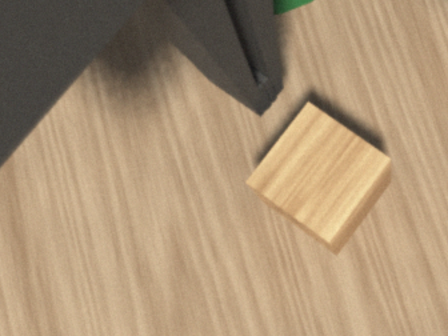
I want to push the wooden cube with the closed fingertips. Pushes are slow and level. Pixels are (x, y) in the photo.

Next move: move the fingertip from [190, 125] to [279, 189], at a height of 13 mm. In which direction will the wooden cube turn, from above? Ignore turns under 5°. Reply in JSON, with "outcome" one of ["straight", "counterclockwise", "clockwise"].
{"outcome": "counterclockwise"}
